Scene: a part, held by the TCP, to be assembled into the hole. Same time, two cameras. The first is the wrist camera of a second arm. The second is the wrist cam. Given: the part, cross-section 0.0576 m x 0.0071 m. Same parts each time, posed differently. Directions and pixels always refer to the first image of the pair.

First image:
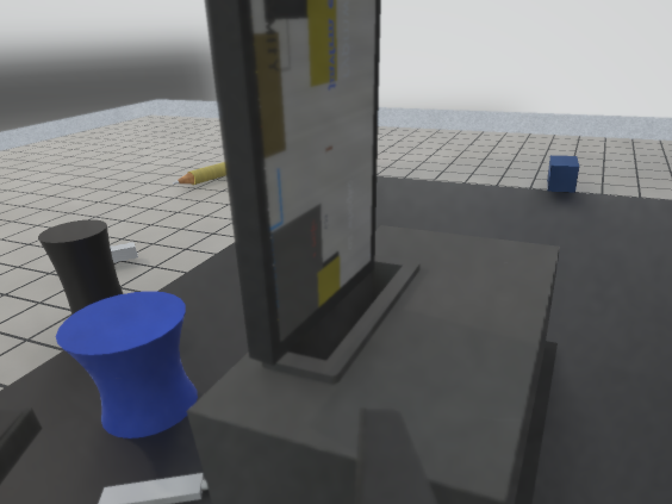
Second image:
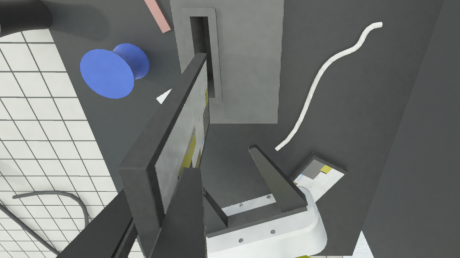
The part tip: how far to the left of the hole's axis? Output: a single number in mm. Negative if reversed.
9.8
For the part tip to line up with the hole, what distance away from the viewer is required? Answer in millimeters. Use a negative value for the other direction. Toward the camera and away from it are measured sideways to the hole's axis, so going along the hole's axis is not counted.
17.9
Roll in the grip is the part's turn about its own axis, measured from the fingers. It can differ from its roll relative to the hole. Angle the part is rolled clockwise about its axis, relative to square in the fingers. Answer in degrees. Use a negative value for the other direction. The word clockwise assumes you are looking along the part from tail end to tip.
3
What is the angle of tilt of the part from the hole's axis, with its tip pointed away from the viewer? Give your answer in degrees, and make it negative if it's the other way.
2
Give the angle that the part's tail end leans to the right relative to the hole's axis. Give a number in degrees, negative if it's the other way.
3
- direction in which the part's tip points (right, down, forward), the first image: [-0.03, 0.87, 0.50]
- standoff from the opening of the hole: 9.5 mm

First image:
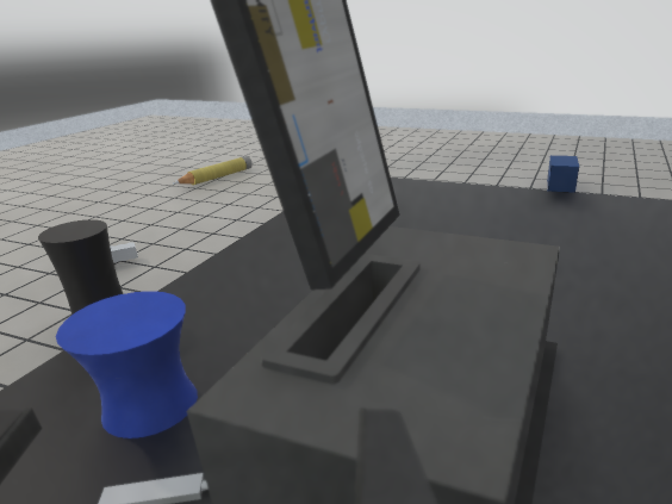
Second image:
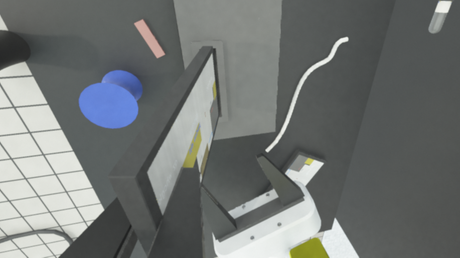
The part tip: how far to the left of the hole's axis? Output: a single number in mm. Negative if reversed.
-3.9
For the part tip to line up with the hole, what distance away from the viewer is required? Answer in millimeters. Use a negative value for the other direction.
-8.0
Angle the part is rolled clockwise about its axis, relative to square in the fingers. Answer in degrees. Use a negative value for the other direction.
0
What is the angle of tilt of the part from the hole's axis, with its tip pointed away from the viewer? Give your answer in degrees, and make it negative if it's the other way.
-4
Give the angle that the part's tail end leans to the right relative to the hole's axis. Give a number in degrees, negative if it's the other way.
-12
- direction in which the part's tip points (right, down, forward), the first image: [0.25, 0.88, 0.41]
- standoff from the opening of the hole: 15.9 mm

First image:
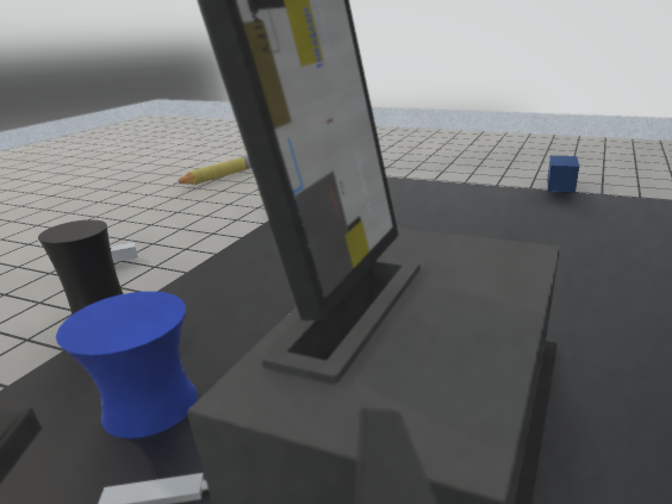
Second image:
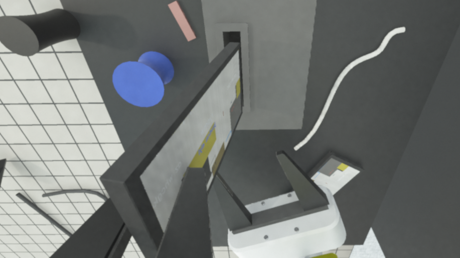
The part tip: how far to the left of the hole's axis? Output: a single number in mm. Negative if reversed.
-1.9
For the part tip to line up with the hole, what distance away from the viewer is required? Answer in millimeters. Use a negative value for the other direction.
2.7
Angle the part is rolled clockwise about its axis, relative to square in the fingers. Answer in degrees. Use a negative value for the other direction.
0
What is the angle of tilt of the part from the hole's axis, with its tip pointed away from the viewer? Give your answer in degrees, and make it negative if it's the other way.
-3
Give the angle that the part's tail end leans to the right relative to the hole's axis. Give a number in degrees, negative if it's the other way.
-10
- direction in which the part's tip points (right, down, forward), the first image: [0.21, 0.88, 0.43]
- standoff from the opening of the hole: 12.3 mm

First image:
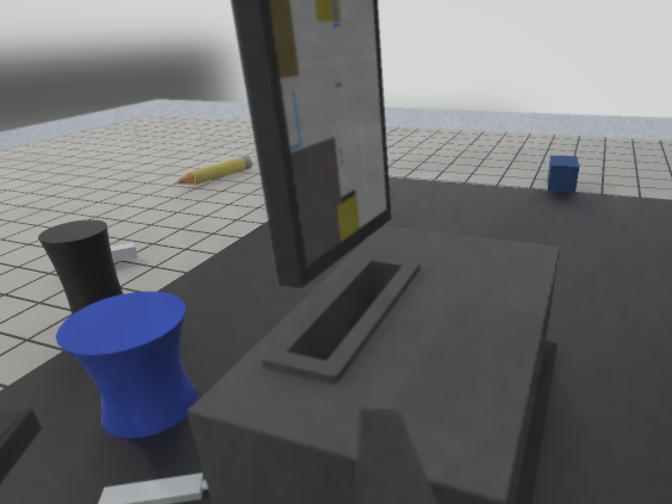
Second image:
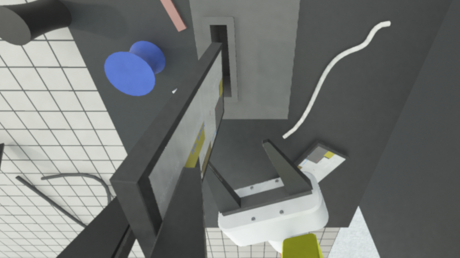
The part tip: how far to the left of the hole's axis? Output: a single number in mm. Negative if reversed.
1.8
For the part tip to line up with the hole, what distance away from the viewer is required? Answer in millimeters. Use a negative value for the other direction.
3.4
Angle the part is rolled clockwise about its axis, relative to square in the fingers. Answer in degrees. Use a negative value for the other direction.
3
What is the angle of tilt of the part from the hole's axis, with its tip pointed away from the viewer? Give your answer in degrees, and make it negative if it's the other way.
-3
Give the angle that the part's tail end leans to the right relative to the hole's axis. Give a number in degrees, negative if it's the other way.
-2
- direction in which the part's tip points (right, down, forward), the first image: [0.07, 0.90, 0.43]
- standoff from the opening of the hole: 21.3 mm

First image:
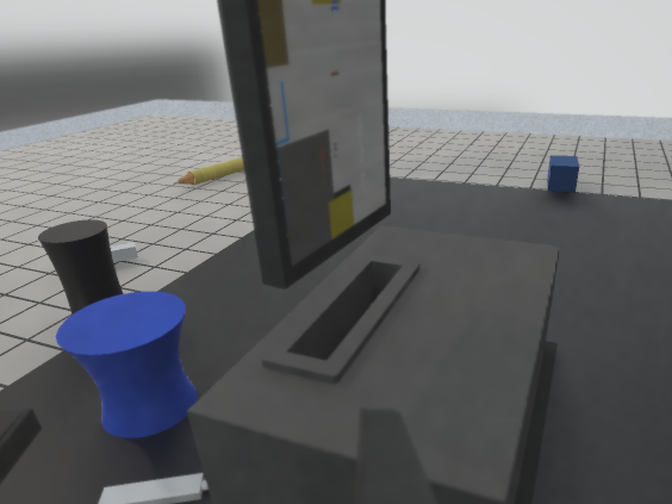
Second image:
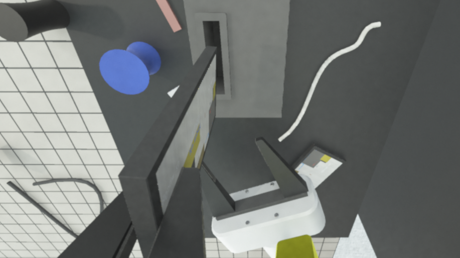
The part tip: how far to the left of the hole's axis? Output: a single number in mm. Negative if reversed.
3.9
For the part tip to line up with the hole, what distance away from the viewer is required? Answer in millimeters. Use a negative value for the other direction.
8.9
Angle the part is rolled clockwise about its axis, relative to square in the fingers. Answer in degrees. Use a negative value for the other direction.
6
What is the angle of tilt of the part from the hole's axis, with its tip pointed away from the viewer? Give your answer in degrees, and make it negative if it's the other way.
0
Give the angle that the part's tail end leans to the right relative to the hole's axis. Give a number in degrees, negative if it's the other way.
0
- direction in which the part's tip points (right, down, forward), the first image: [0.03, 0.88, 0.48]
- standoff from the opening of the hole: 25.0 mm

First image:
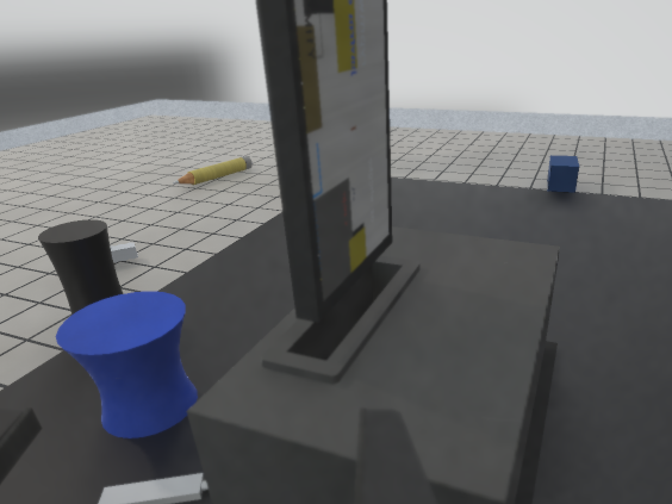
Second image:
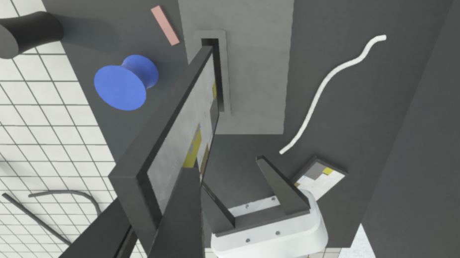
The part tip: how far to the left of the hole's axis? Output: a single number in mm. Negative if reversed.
0.0
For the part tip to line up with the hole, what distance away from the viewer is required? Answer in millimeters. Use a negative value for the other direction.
0.0
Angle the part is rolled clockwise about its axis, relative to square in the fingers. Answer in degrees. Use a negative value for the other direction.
0
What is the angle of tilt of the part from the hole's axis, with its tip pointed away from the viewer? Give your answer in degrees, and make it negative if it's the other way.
0
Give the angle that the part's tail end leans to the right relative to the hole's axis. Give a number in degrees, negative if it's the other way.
0
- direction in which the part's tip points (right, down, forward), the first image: [0.03, 0.88, 0.48]
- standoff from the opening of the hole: 9.9 mm
